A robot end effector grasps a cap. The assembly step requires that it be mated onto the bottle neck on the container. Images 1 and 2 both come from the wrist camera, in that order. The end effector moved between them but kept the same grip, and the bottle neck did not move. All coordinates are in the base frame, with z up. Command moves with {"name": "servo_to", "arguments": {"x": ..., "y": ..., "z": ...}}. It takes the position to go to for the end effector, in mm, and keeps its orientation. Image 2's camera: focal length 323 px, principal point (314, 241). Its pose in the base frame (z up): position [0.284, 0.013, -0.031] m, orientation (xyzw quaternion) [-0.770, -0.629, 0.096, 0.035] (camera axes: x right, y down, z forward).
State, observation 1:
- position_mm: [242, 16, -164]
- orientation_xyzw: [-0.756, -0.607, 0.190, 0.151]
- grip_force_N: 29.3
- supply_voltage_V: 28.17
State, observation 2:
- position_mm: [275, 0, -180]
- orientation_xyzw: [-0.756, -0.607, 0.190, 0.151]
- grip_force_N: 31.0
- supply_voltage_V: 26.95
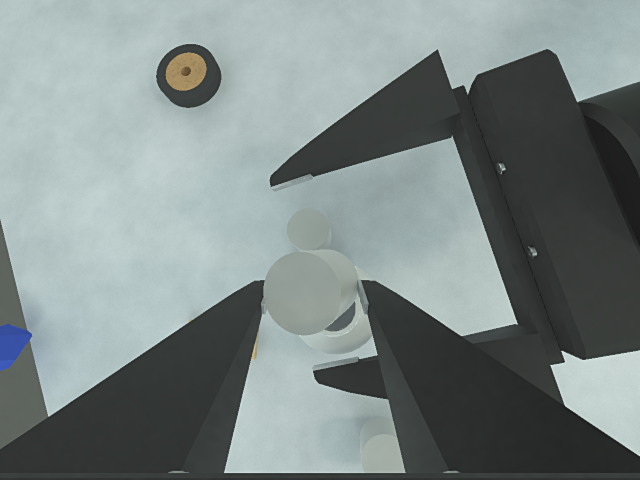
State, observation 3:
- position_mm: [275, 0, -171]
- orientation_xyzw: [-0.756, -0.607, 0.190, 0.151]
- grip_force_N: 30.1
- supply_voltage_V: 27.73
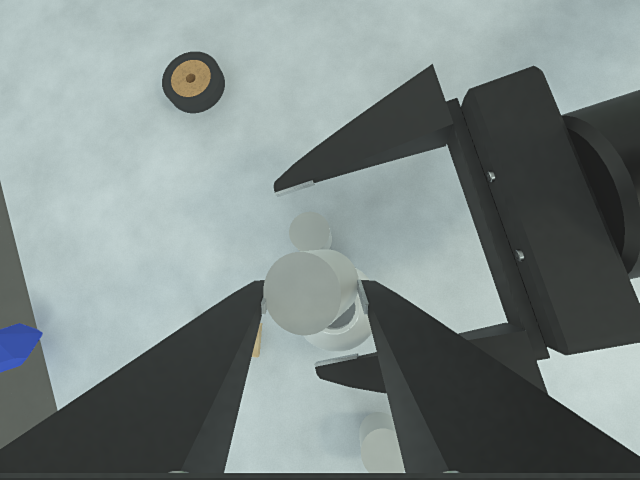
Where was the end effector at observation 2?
[275, 0, -180]
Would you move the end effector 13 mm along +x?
{"name": "servo_to", "arguments": {"x": 288, "y": 0, "z": -171}}
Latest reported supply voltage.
27.73 V
